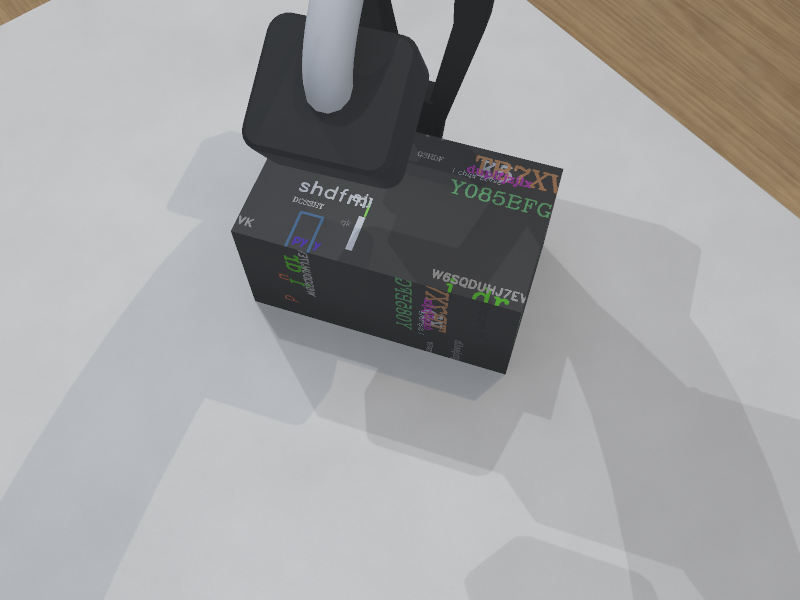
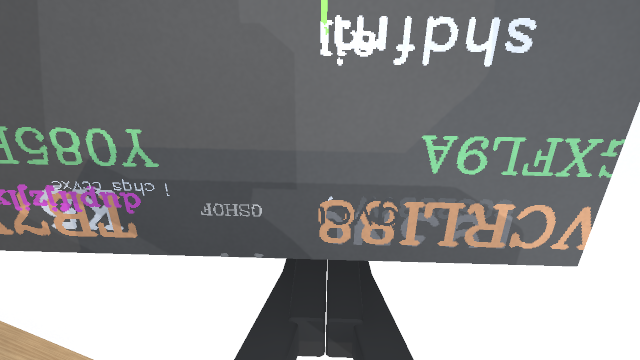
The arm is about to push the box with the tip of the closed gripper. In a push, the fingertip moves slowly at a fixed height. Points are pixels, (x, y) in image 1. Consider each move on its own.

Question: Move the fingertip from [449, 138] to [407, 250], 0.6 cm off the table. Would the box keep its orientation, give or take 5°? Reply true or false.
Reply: true

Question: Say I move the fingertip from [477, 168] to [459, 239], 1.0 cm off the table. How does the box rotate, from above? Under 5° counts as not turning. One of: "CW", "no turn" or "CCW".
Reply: CW

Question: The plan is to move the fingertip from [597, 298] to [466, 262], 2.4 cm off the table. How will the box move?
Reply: It slides along with almost no turn.

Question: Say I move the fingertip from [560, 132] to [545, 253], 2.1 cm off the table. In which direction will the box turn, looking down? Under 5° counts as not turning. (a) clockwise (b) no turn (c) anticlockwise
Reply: a

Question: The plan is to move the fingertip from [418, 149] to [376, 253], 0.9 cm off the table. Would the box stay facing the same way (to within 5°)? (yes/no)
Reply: no

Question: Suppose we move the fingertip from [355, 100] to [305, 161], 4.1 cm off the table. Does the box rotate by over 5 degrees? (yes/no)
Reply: yes

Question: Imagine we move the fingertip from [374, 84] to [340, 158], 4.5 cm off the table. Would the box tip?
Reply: No.

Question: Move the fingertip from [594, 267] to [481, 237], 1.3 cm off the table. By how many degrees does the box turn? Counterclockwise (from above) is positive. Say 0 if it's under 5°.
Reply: 12

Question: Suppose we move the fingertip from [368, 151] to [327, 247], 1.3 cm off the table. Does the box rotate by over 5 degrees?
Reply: Yes

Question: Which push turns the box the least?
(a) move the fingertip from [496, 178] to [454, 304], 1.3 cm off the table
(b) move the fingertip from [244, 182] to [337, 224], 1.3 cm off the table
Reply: (b)
